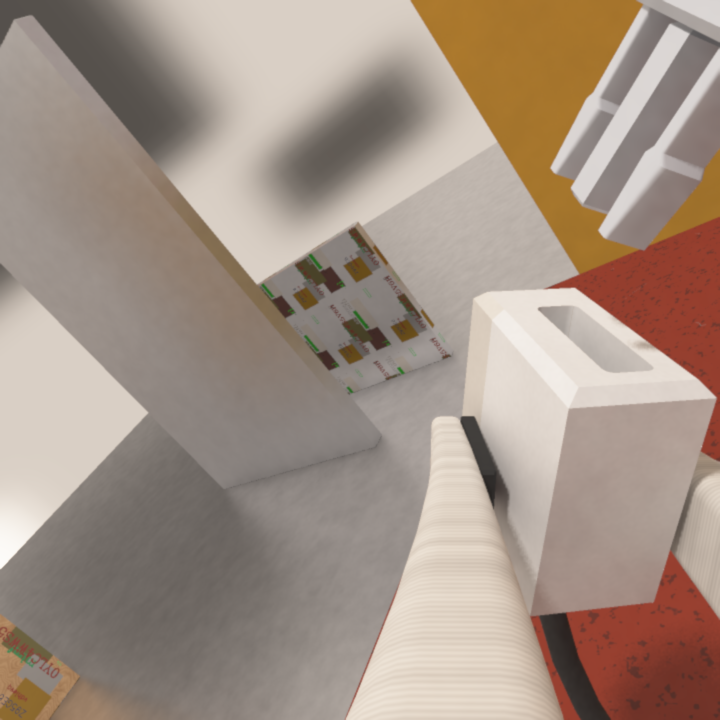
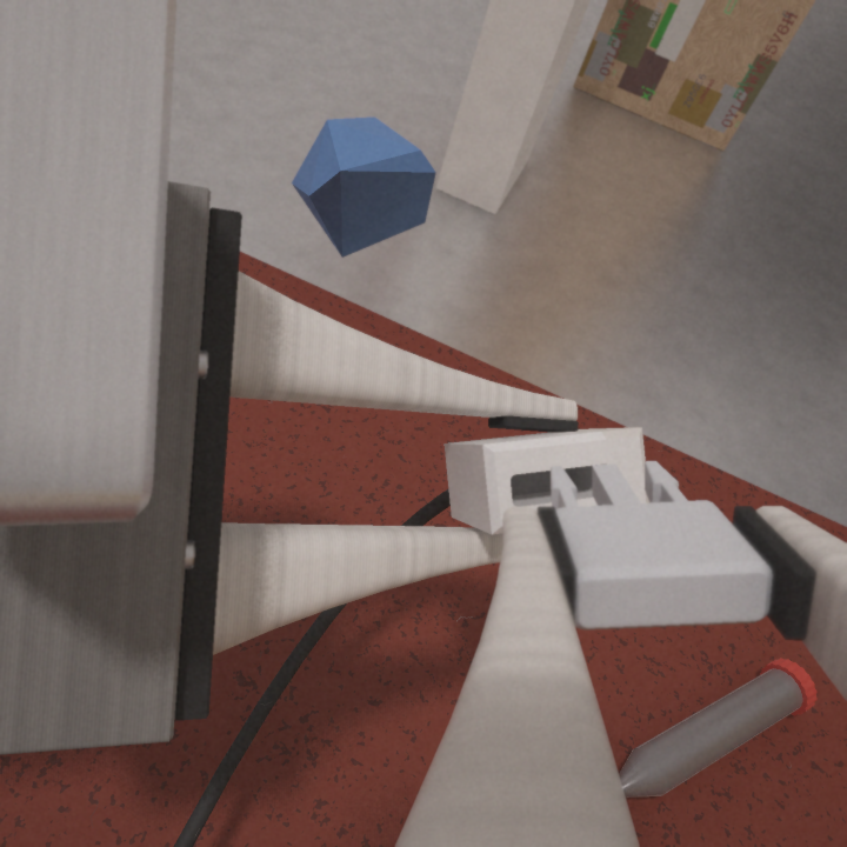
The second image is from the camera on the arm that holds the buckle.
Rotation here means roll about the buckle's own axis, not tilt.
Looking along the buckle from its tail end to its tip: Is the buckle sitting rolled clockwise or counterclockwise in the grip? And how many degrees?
Counterclockwise, 3°
